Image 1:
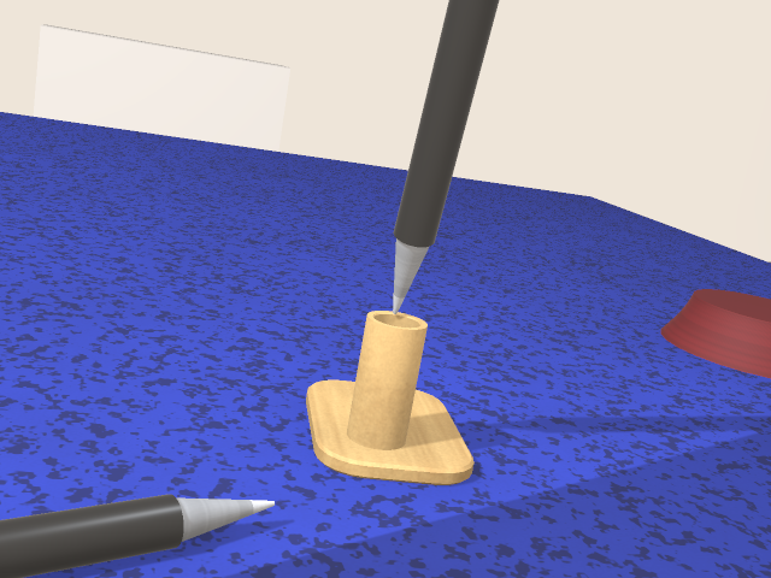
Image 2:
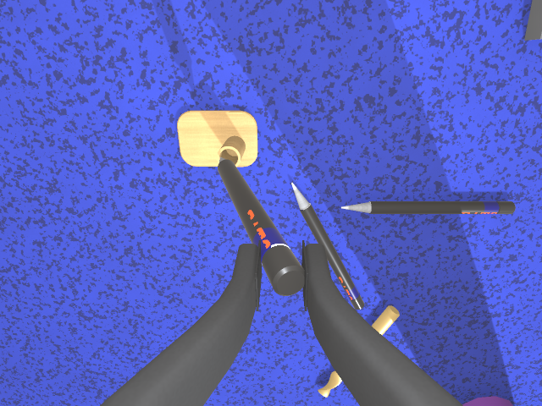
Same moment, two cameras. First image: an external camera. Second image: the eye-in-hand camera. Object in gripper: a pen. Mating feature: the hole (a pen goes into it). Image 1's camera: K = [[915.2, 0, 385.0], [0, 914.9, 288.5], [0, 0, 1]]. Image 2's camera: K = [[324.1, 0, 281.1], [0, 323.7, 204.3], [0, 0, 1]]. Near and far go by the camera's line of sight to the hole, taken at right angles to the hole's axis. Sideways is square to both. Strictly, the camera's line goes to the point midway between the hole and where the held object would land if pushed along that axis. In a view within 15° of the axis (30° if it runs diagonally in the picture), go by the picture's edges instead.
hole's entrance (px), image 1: [397, 319]
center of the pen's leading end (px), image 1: [394, 313]
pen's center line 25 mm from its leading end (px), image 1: [416, 229]
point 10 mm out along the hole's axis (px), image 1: [404, 282]
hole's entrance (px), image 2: [228, 157]
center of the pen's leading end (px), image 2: [220, 157]
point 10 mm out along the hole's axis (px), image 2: [226, 162]
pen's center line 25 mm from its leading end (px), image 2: [226, 168]
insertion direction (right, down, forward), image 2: [0.00, -0.40, 0.92]
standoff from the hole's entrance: 0 mm
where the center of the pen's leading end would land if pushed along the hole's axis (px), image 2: [220, 157]
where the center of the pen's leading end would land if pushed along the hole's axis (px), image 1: [394, 314]

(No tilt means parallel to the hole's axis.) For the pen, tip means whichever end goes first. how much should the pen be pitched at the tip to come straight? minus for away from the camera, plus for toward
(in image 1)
+18°

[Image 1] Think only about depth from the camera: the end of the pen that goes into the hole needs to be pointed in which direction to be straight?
Toward the camera

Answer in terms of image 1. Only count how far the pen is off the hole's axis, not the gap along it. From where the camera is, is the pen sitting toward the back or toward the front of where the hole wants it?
back

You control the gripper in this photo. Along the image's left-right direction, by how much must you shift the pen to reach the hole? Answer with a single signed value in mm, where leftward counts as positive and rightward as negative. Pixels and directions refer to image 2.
-4 mm

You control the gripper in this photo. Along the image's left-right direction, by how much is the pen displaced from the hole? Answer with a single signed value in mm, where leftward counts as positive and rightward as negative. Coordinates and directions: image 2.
+4 mm
